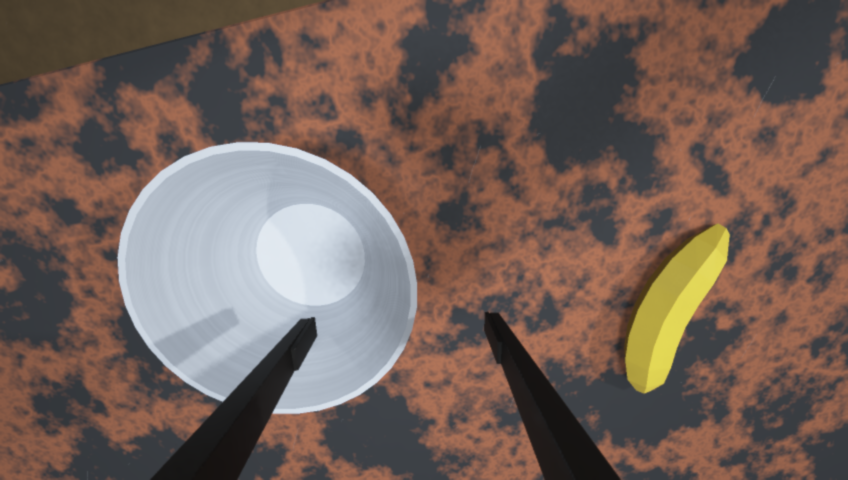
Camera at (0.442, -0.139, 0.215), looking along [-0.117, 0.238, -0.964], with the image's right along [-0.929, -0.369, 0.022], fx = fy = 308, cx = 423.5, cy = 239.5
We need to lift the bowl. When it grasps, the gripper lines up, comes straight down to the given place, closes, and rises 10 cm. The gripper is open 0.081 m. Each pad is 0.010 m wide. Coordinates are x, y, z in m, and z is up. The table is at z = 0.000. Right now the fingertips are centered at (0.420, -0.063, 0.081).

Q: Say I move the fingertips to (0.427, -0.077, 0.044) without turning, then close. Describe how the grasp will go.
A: It swings in the fingers, since they grip too far from its center of mass.

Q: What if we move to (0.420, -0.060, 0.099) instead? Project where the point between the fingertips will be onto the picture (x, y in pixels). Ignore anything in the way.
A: (396, 350)

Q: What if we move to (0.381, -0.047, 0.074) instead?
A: (460, 364)
